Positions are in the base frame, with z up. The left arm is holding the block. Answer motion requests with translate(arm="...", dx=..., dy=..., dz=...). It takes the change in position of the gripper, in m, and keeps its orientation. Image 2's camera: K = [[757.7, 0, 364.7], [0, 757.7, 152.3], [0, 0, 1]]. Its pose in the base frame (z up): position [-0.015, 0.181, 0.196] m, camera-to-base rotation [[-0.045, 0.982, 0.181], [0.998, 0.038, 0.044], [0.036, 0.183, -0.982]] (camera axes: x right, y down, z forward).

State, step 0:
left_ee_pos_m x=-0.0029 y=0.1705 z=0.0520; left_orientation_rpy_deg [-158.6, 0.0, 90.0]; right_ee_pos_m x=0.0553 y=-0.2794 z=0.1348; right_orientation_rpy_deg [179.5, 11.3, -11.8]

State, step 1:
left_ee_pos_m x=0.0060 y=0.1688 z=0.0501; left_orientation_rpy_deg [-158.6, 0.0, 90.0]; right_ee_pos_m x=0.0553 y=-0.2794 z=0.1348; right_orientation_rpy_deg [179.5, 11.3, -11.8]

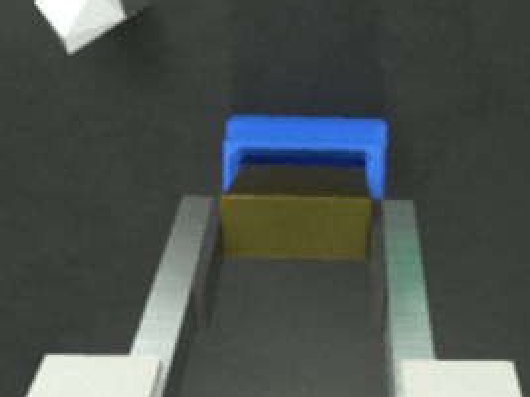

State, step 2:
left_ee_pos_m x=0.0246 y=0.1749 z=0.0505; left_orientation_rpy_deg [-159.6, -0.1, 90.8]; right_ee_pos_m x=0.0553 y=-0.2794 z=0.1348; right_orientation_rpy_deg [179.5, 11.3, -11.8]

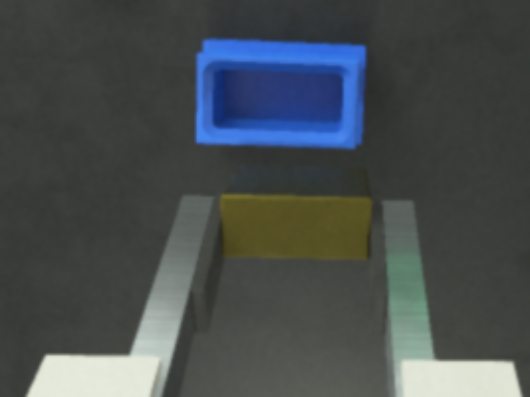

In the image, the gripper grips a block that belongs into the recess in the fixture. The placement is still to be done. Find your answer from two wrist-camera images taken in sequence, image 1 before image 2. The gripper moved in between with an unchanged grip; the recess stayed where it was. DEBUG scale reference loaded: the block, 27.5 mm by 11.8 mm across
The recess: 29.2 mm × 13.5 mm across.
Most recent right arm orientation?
[179.5, 11.3, -11.8]
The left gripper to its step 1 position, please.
translate(arm="left", dx=-0.0186, dy=-0.0061, dz=-0.0004)
